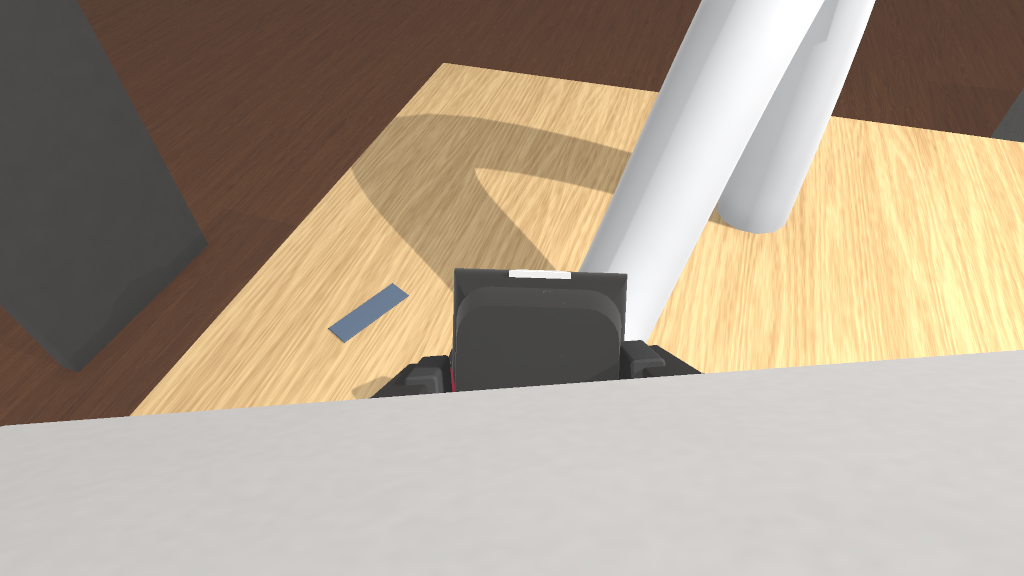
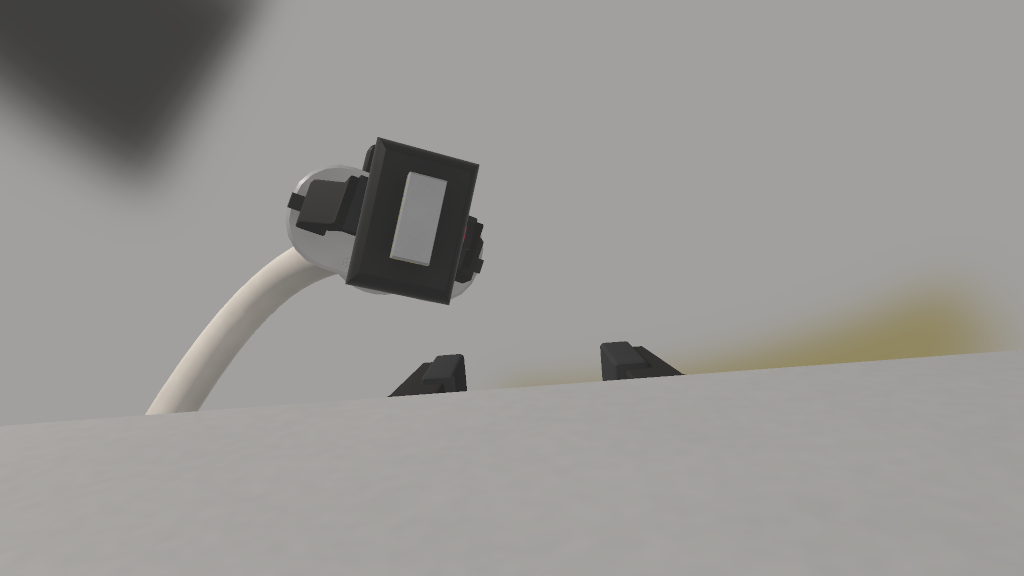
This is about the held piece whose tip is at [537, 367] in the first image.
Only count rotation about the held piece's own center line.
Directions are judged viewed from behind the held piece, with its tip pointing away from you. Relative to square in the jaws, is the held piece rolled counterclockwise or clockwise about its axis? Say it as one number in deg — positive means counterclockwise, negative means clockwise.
-6
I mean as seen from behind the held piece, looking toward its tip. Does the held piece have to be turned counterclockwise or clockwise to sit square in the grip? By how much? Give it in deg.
counterclockwise, 6°
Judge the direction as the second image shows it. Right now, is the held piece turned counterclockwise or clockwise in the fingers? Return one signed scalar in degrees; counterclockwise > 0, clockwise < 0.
+6
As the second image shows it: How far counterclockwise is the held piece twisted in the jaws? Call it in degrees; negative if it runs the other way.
+6
